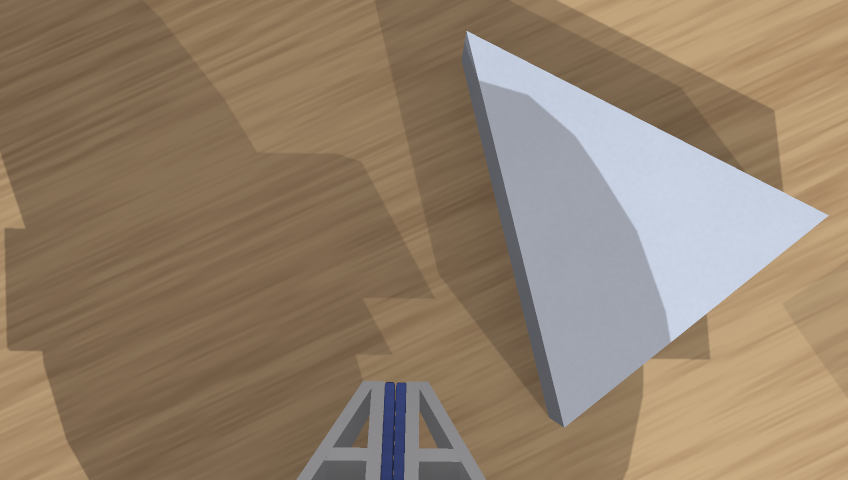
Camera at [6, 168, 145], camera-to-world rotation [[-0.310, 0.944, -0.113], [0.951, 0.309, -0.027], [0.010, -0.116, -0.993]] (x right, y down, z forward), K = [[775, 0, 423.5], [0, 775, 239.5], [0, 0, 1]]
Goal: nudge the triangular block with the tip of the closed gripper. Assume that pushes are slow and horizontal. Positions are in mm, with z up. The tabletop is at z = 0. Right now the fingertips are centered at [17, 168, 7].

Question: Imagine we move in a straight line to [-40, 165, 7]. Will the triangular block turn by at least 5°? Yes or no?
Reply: Yes
